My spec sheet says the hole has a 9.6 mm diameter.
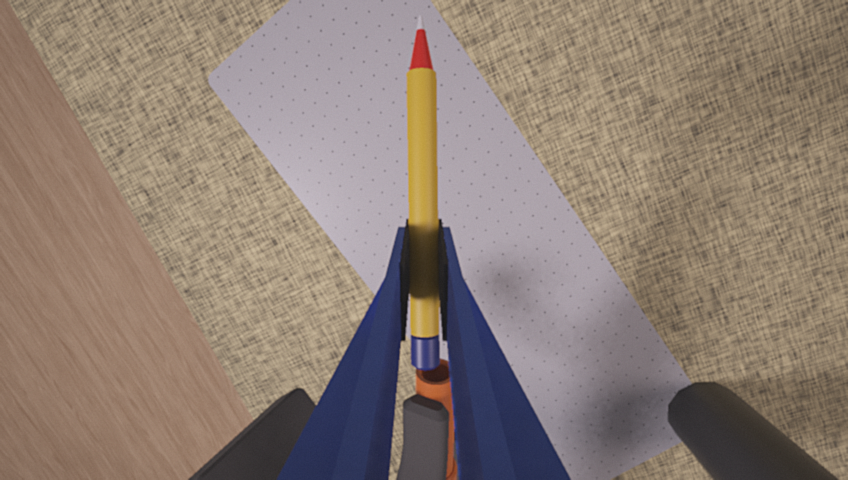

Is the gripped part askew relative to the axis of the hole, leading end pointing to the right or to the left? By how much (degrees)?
1 degree right

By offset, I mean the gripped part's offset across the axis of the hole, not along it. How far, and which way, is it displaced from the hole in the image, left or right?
3.3 mm left

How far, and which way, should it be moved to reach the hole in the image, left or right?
3.3 mm right

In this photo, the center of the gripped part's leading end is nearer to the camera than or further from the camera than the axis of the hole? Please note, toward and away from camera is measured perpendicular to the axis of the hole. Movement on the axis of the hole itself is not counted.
Nearer

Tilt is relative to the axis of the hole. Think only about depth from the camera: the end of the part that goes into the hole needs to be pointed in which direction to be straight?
Away from the camera
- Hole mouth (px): (435, 370)
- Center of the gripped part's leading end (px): (425, 365)
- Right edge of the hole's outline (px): (450, 371)
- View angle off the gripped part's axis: 69 degrees
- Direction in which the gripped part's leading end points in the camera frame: [0.01, 1.00, 0.06]
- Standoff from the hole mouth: 5.6 mm
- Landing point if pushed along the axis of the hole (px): (425, 380)
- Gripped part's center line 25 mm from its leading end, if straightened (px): (425, 295)
